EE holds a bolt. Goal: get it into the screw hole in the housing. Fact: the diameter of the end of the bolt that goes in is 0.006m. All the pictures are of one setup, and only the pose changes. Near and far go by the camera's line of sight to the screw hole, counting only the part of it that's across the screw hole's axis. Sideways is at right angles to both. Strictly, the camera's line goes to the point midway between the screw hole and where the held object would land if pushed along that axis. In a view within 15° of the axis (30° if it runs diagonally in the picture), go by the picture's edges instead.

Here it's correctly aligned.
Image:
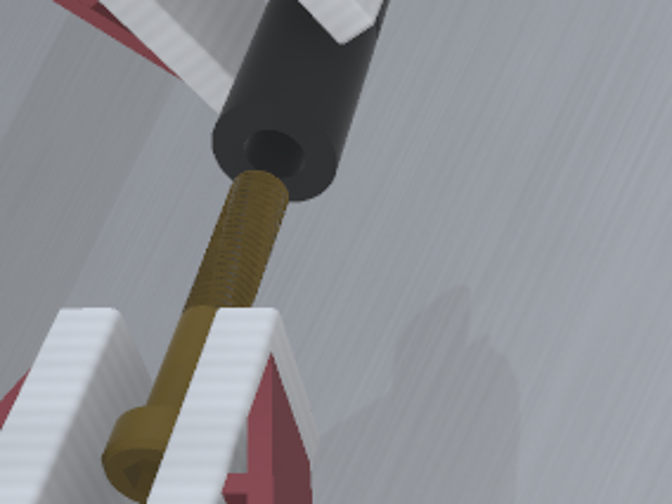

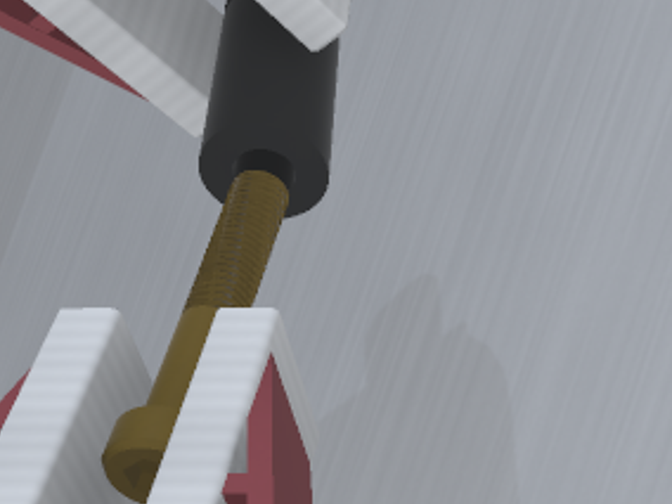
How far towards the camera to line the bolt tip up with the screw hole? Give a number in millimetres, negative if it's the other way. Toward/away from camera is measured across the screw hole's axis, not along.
0
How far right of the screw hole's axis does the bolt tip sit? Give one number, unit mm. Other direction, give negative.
0
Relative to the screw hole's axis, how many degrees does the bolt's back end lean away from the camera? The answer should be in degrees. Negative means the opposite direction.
-1
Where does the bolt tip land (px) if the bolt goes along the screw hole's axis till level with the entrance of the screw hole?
(263, 172)

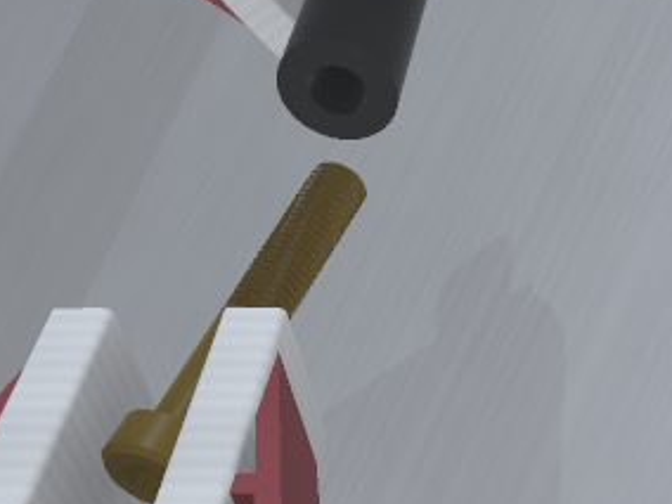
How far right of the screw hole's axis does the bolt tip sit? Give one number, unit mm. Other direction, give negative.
+3
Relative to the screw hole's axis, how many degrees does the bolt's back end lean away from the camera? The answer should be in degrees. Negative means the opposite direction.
+10
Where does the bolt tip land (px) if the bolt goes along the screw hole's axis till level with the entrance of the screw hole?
(366, 96)

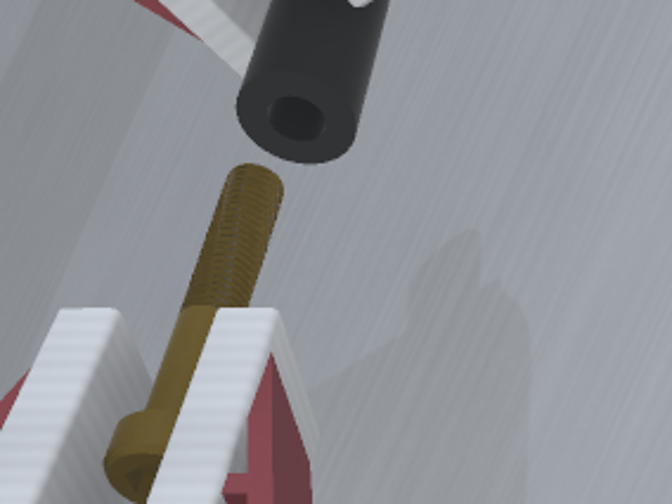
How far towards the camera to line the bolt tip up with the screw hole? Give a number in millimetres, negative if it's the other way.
-2
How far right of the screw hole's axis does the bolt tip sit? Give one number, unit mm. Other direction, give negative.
-2
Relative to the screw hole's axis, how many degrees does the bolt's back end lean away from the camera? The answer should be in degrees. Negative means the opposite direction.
-2
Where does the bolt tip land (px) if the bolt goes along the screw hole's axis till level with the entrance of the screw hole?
(283, 98)

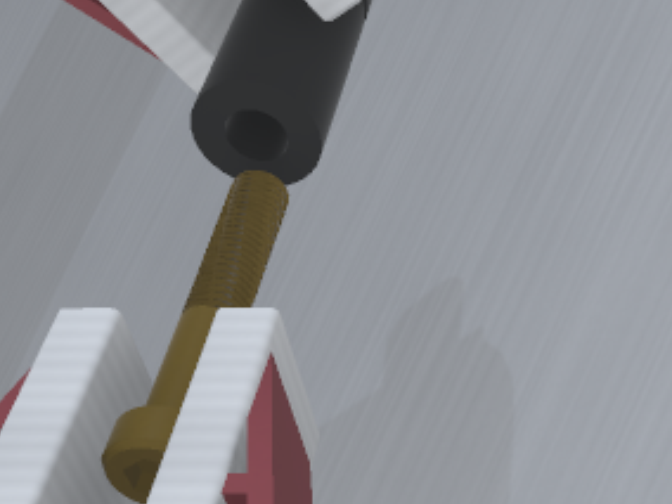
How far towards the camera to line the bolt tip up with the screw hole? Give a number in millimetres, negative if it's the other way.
+5
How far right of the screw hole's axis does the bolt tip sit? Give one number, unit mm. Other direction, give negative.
+2
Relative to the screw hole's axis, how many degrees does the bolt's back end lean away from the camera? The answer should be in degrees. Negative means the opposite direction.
0
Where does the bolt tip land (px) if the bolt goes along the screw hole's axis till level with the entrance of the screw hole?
(267, 175)

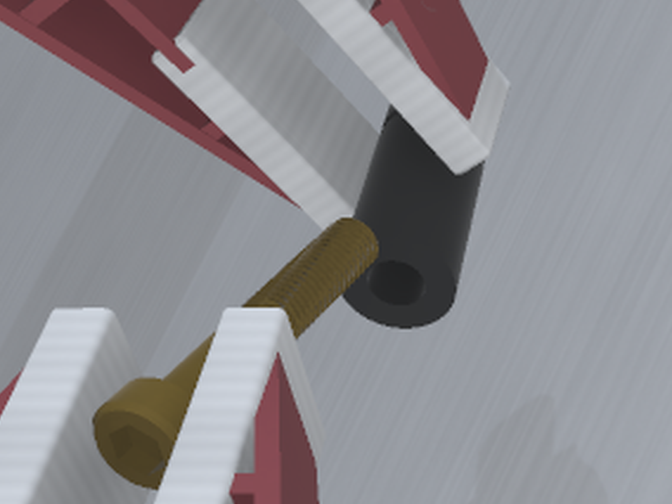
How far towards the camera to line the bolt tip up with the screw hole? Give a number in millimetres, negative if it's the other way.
-5
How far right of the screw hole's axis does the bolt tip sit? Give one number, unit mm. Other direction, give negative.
-6
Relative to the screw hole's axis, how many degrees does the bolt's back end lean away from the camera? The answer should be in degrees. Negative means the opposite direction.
-4
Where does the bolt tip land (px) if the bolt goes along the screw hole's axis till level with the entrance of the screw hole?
(355, 235)

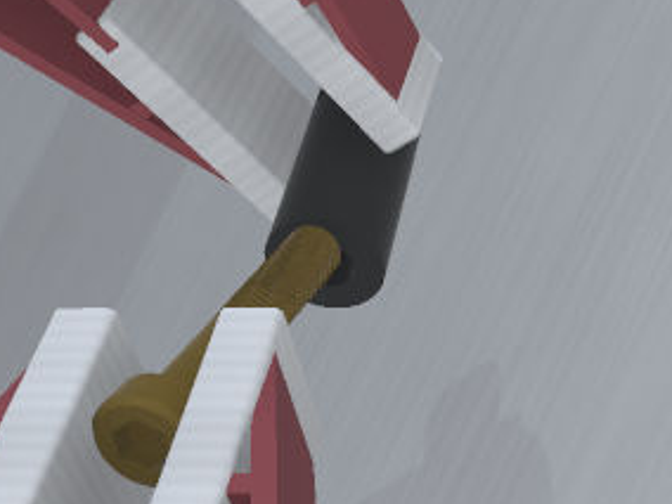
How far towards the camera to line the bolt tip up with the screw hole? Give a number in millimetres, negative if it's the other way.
-4
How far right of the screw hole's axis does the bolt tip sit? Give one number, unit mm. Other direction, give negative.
-1
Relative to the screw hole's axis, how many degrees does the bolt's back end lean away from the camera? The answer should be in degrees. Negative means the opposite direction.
-12
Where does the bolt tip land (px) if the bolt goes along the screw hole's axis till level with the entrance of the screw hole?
(319, 233)

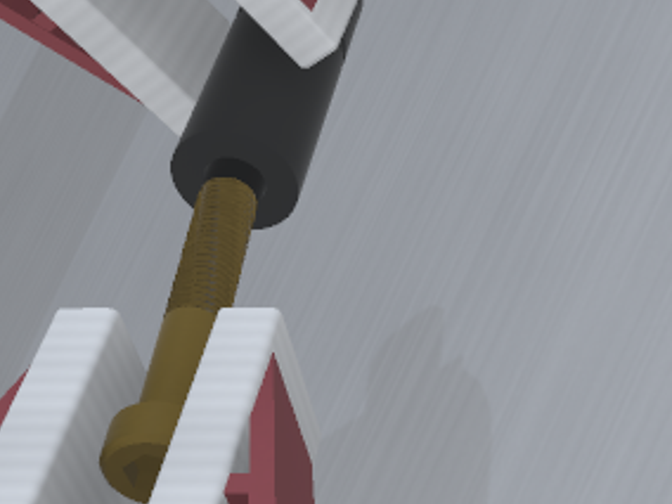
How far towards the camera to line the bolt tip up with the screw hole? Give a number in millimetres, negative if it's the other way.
0
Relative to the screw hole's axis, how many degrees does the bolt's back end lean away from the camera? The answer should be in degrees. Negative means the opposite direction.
-4
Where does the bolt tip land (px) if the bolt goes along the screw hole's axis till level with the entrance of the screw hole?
(234, 182)
